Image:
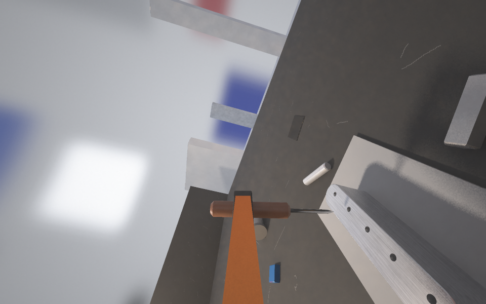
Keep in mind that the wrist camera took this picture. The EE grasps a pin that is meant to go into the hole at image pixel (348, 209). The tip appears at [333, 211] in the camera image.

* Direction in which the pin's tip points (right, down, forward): [1.00, 0.02, -0.01]
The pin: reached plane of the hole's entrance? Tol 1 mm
No
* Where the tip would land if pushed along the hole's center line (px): [341, 213]
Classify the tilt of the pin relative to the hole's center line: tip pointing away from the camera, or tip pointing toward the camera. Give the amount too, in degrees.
Toward, 9°
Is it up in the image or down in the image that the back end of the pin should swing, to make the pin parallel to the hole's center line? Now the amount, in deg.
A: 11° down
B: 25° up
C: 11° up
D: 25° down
C
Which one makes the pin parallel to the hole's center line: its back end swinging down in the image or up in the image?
Up
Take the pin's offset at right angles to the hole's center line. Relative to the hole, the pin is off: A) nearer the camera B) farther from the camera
B
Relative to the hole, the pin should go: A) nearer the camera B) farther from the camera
A
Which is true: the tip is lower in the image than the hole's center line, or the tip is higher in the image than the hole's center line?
Lower
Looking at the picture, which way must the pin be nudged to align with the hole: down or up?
Up
